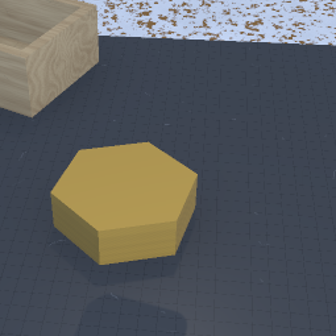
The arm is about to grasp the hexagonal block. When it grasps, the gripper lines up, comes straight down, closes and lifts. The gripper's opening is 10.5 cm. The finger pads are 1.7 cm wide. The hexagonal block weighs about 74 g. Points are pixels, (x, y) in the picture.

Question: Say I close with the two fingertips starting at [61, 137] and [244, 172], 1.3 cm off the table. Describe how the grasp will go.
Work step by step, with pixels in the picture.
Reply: Way in: clear.
The fingers overlap it by 1.0 cm from their tips.
They meet a corner or a slope.
That's too steep for friction to hold.
Answer: It slips out as the fingers close.
